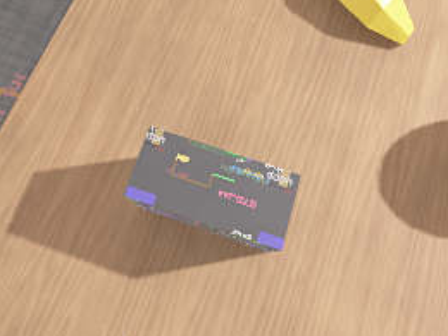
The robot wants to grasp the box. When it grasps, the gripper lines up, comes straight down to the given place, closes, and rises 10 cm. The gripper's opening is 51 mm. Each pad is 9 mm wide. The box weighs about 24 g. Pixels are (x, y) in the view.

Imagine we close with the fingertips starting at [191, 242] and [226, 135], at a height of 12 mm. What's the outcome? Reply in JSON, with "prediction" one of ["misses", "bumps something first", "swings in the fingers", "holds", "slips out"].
{"prediction": "holds"}
